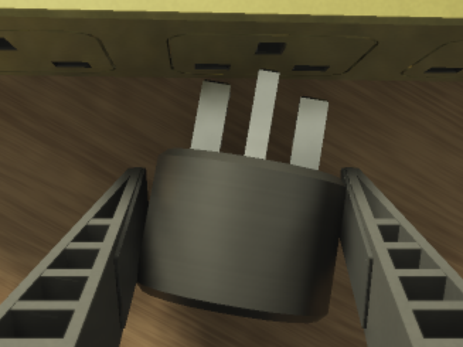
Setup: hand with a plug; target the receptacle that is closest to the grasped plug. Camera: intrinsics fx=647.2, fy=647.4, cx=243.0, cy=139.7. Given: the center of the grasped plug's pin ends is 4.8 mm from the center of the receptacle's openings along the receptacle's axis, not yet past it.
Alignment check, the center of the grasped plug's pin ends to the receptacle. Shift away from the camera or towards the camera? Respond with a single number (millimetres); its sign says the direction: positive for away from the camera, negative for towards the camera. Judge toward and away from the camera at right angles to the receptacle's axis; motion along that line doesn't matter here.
-1.6

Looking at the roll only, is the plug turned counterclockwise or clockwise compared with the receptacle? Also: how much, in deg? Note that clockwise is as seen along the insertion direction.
4° counterclockwise

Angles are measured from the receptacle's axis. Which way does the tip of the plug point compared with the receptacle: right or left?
Right

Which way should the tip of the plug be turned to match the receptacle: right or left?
Left

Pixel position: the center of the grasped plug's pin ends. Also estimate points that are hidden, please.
(267, 81)

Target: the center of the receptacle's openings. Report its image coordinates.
(266, 57)

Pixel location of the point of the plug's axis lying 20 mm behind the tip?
(251, 175)

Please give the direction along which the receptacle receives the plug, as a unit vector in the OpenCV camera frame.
[0.00, -0.99, 0.11]

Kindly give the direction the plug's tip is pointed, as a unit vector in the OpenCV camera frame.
[0.17, -0.98, 0.12]

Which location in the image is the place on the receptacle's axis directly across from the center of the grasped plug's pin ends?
(266, 80)
